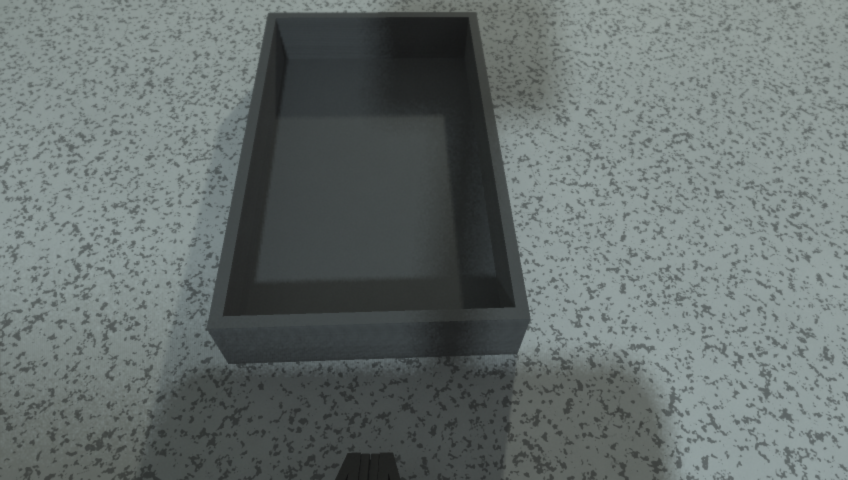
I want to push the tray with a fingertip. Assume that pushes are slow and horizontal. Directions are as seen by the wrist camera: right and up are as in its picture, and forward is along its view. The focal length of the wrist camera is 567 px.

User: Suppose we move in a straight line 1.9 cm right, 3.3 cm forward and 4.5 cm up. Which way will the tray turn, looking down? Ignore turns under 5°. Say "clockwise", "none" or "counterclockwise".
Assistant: counterclockwise

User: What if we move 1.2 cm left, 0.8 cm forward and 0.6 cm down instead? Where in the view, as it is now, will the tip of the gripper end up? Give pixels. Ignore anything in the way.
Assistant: (330, 472)

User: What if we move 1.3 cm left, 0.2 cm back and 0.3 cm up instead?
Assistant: (323, 457)

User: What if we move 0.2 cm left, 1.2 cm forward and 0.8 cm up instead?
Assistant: (367, 421)
